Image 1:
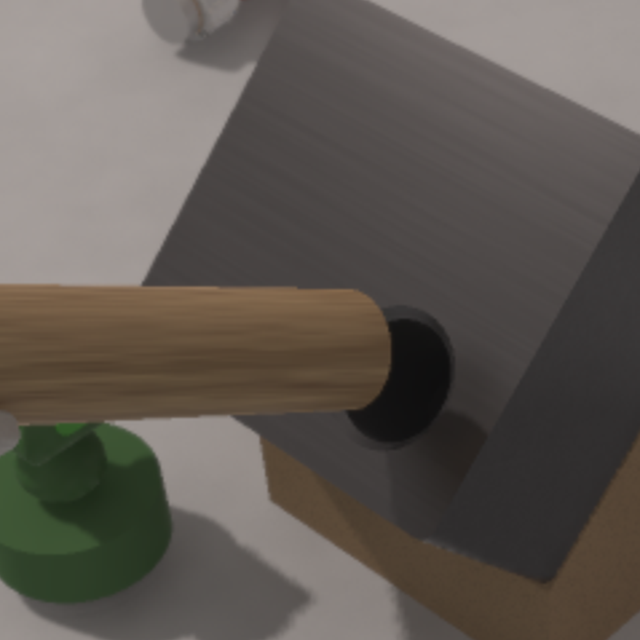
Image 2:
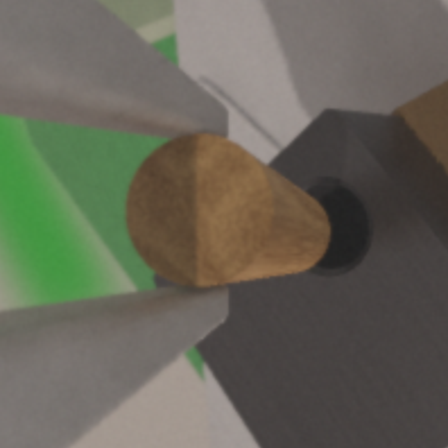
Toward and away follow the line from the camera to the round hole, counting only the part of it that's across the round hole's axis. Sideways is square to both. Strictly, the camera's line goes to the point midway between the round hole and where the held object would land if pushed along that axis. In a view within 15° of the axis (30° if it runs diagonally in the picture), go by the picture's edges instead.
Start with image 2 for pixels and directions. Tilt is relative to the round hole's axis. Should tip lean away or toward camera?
toward
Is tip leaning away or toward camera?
away
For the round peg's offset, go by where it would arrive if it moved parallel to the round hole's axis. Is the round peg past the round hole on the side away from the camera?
Yes
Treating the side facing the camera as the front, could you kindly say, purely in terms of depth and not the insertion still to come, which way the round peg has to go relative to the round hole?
Toward the front
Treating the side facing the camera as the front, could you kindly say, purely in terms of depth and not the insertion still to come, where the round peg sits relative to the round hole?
Behind it
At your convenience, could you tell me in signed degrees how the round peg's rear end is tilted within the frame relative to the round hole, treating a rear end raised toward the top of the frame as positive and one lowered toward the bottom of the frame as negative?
+4°
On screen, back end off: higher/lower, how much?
Higher, 4°
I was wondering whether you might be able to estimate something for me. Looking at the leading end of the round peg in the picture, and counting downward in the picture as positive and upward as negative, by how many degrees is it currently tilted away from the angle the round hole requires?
+4°
